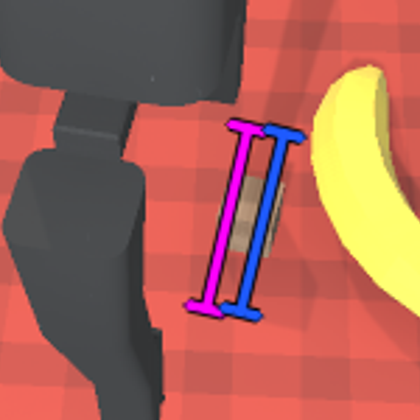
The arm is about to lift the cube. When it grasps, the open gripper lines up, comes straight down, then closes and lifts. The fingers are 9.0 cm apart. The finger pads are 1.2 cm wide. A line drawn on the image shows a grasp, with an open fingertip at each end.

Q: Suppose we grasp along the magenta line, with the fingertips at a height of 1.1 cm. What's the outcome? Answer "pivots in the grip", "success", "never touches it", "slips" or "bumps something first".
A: success
